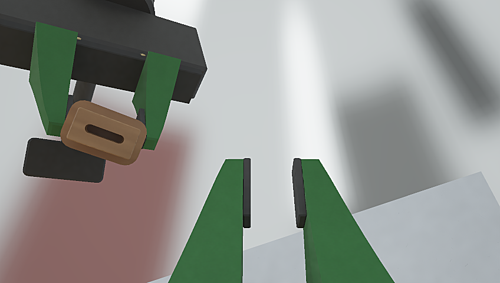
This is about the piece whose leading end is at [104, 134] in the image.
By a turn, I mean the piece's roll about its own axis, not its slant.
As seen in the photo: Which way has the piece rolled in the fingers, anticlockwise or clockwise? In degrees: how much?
clockwise, 12°
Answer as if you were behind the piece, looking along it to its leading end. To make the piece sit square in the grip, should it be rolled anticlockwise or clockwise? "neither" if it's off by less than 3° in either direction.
clockwise
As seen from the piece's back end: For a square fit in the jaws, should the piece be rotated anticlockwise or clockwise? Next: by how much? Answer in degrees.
clockwise, 12°
